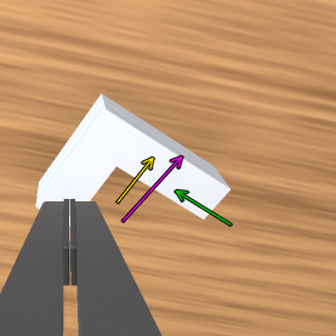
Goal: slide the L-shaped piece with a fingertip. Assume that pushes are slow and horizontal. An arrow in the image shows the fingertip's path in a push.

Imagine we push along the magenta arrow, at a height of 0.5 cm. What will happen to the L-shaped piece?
It slides, and turns counterclockwise by about 30° (seen from above).
